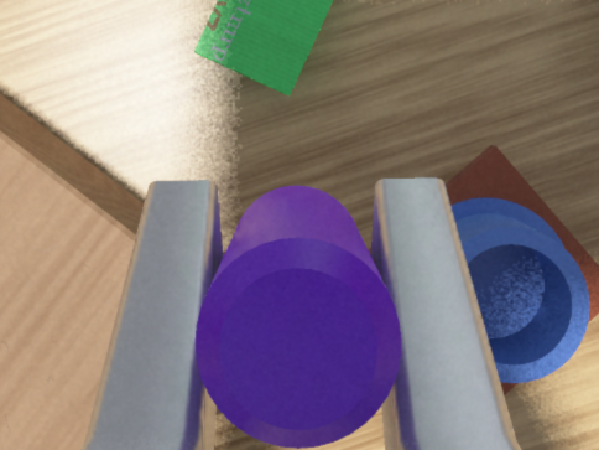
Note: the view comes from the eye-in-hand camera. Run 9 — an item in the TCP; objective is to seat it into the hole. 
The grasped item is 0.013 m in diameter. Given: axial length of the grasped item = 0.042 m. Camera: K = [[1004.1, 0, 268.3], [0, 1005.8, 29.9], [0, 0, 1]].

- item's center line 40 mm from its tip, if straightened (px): [297, 339]
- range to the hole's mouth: 12.8 cm
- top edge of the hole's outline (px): [511, 244]
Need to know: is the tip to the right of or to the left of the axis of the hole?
left
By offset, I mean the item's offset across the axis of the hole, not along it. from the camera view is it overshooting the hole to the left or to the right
to the left
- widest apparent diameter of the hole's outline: 121 px
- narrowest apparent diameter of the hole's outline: 118 px
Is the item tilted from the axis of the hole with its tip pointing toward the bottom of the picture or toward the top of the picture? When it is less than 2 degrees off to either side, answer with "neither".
neither
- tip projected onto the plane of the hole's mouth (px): [296, 226]
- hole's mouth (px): [512, 304]
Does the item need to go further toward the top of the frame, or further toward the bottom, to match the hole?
Further toward the bottom
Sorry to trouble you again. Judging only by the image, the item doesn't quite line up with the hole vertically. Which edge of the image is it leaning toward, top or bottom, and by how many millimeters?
Top, 9.2 mm
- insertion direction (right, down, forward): [0.03, 0.07, 1.00]
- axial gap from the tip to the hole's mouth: 18.0 mm
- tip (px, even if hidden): [296, 247]
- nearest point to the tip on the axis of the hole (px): [550, 340]
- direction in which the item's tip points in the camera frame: [0.03, 0.07, 1.00]
